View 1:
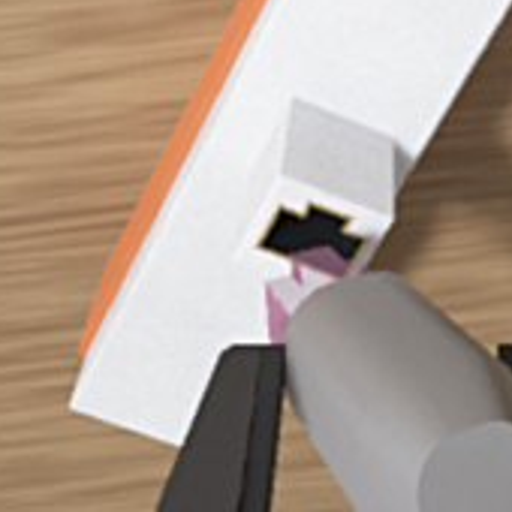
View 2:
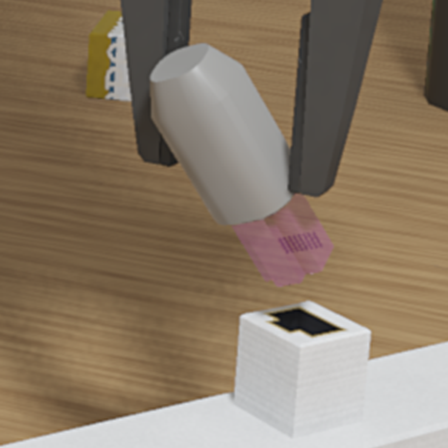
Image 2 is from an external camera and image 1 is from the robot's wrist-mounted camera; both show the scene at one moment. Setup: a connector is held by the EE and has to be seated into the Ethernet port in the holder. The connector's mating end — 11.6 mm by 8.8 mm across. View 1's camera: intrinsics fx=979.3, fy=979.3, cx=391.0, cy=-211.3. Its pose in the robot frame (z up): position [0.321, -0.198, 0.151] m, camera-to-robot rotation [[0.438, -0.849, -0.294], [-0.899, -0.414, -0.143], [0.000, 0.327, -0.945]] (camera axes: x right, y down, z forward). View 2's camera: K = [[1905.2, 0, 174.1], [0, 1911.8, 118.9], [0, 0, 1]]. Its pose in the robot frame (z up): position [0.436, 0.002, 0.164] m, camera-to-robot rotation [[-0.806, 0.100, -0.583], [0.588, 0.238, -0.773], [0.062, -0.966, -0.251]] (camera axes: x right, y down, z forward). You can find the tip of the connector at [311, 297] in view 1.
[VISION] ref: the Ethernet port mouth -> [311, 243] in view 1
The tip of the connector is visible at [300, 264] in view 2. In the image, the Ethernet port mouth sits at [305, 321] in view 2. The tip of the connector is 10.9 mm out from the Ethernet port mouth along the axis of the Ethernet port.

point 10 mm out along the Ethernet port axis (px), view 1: [305, 305]
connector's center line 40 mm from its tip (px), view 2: [189, 79]
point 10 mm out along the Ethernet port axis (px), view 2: [309, 267]
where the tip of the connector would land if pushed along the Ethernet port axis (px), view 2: [295, 324]
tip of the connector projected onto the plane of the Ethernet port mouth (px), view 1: [318, 229]
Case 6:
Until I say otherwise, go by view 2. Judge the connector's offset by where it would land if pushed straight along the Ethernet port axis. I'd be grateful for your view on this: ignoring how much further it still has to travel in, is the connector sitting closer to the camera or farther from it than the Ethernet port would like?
closer
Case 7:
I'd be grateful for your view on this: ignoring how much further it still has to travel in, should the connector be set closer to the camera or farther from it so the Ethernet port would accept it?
farther
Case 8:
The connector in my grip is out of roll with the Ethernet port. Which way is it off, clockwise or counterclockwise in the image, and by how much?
Counterclockwise, by 26°.
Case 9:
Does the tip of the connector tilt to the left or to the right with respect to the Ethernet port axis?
right
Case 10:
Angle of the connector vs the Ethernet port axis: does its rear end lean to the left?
yes
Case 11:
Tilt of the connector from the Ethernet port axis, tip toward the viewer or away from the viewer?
away
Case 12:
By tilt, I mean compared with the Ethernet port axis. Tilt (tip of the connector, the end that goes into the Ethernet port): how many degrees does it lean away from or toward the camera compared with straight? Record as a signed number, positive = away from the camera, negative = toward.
16°
